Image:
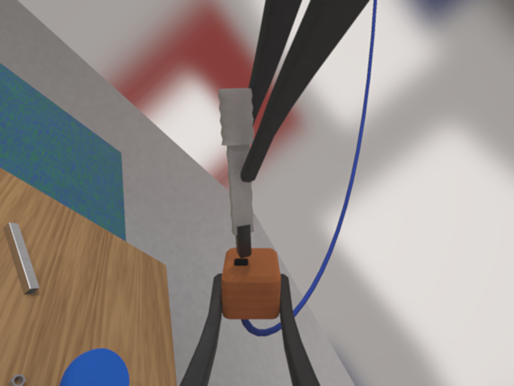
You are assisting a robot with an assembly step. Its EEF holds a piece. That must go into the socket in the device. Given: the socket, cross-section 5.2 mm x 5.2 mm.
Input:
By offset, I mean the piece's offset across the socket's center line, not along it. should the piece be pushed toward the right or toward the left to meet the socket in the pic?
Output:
toward the left
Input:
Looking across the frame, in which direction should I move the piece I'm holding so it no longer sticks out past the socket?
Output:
To the left.
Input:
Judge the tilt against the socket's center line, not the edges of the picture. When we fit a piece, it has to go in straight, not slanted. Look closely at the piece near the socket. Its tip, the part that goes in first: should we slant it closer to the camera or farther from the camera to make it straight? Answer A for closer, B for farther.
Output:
B
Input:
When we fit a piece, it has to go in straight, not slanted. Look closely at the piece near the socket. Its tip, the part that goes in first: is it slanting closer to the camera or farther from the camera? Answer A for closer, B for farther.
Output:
A
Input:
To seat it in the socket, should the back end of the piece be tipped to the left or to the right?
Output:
right
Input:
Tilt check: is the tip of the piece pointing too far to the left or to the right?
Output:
right
